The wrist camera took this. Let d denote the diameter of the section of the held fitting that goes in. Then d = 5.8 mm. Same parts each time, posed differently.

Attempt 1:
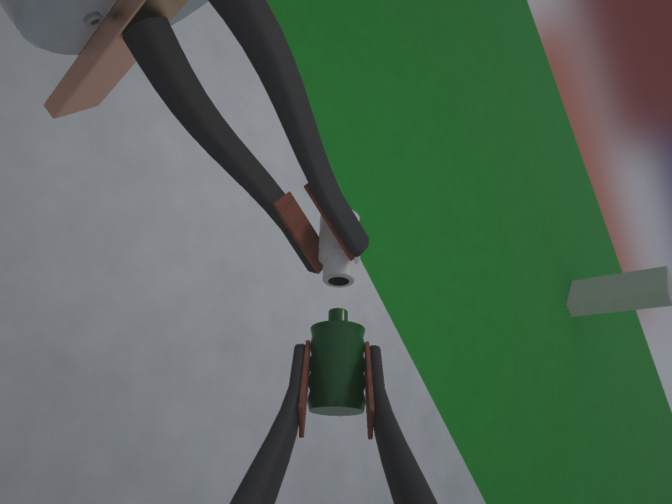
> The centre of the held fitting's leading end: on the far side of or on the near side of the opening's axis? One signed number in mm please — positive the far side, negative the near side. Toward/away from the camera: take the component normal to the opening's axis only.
0.0
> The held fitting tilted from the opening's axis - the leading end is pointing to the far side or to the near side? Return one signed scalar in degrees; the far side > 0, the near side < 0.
0
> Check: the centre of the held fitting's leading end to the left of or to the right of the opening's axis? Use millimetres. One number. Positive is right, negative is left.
0.0
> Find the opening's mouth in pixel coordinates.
(338, 281)
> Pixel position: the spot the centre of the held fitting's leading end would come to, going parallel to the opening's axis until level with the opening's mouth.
(338, 281)
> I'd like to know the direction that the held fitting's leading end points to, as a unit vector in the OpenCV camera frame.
[0.02, -0.89, 0.46]

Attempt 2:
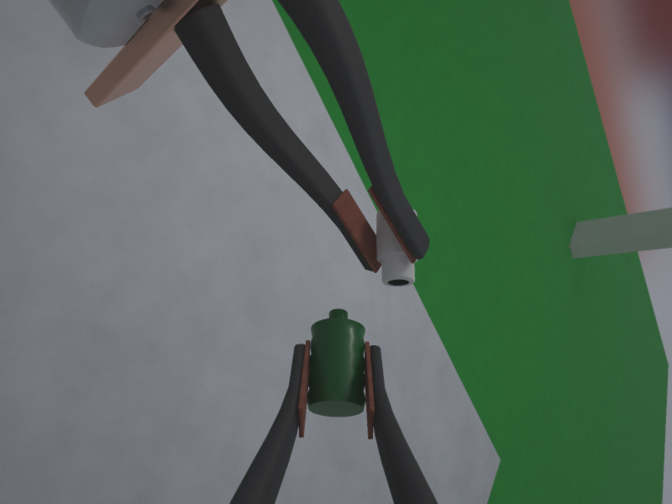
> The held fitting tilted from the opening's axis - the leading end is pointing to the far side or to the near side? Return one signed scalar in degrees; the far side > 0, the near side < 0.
+14
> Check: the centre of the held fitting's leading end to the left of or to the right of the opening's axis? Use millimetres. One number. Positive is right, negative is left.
-18.3
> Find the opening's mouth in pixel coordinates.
(398, 282)
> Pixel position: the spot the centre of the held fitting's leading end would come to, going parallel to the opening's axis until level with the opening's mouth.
(338, 281)
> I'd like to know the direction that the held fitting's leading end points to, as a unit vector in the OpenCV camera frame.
[0.03, -0.83, 0.56]

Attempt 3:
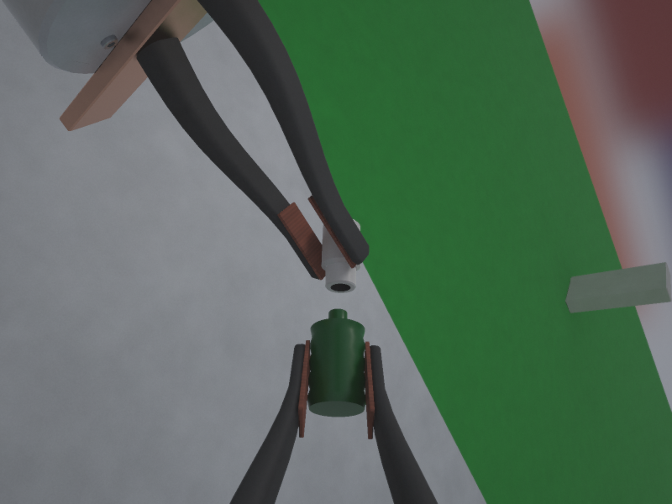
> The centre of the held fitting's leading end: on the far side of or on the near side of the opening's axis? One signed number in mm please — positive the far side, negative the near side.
-7.6
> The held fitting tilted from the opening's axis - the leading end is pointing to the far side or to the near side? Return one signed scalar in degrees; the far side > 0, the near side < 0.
+7
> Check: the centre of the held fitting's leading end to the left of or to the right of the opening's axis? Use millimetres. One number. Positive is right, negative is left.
-0.7
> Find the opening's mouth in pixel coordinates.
(340, 287)
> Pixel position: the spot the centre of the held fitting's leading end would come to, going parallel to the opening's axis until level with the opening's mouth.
(338, 278)
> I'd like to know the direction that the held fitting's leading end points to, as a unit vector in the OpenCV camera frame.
[0.02, -0.83, 0.55]

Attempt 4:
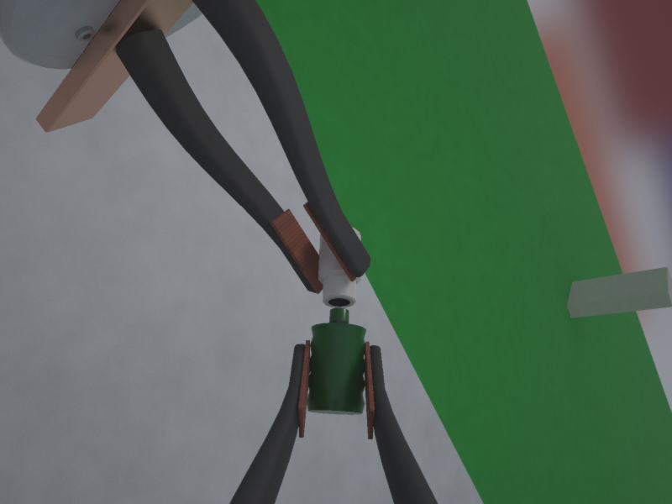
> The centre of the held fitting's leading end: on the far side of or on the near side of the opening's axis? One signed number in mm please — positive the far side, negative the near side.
-0.1
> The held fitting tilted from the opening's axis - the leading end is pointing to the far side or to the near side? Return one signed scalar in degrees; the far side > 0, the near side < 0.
-6
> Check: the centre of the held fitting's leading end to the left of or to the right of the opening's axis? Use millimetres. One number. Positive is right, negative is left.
+0.1
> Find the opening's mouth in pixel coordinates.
(339, 302)
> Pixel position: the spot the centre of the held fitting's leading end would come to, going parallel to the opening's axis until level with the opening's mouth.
(339, 302)
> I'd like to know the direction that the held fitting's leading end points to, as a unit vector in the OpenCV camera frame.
[0.05, -0.93, 0.37]

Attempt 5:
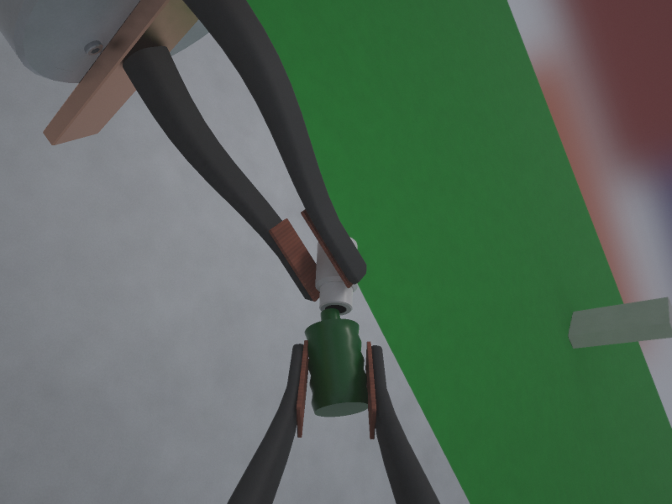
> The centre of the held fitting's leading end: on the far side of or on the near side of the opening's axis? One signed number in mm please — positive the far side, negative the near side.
-0.3
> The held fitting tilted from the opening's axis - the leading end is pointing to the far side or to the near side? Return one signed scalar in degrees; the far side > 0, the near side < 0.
0
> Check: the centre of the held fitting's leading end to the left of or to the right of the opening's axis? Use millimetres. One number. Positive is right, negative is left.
-1.8
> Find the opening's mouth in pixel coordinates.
(335, 309)
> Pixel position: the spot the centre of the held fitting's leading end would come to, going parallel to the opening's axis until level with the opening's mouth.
(329, 308)
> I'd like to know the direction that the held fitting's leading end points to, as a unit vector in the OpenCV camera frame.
[-0.12, -0.85, 0.51]

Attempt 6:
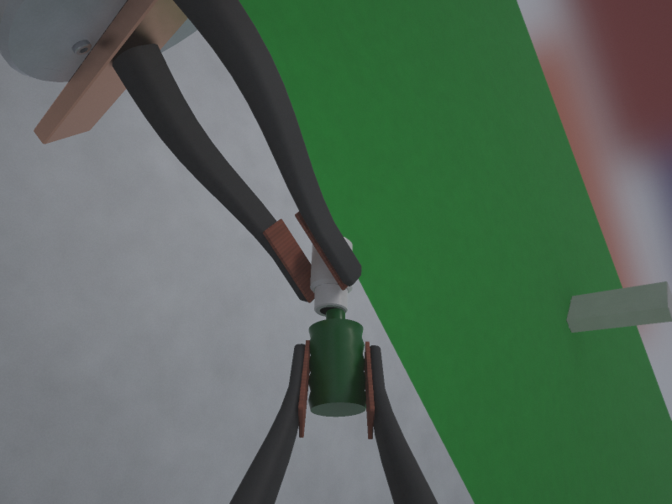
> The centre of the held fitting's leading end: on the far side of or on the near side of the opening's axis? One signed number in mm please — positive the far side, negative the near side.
0.0
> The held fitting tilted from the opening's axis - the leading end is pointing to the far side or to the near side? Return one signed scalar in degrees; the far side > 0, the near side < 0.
+3
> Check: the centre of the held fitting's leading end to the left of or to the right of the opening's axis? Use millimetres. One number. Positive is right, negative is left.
+1.5
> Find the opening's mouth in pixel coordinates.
(330, 311)
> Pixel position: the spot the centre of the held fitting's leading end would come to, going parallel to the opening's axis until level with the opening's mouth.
(335, 311)
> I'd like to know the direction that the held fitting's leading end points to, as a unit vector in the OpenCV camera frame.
[-0.02, -0.85, 0.53]

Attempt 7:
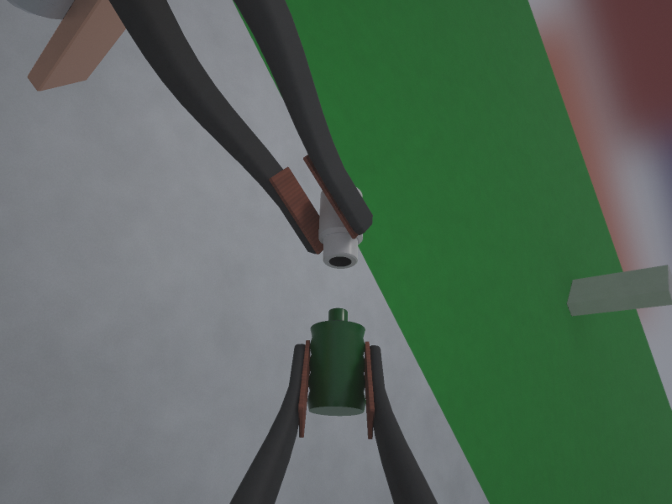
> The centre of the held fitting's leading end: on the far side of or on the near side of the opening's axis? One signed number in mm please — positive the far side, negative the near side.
+11.3
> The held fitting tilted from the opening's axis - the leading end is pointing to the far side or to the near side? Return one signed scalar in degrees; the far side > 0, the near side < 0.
0
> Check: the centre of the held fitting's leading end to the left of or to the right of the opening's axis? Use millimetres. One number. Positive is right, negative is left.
-0.4
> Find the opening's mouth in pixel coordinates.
(340, 261)
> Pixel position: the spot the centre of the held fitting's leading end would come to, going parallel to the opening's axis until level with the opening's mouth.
(338, 278)
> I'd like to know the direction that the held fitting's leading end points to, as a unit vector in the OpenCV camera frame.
[0.02, -0.89, 0.46]

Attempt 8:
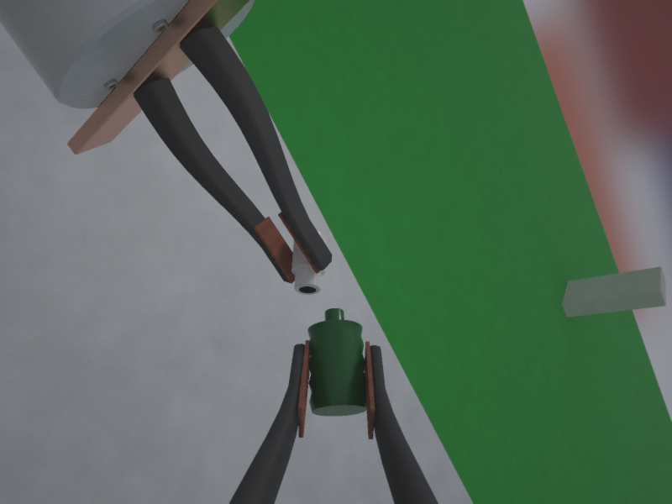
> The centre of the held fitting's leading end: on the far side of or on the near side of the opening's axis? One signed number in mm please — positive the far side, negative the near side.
-33.7
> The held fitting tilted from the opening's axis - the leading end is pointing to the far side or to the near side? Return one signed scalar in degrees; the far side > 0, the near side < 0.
+2
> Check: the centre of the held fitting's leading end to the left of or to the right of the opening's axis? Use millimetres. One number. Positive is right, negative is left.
+9.3
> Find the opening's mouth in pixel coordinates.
(307, 289)
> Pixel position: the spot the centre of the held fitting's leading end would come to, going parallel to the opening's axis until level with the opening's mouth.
(335, 249)
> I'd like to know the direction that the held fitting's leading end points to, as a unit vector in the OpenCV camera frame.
[-0.05, -0.87, 0.48]
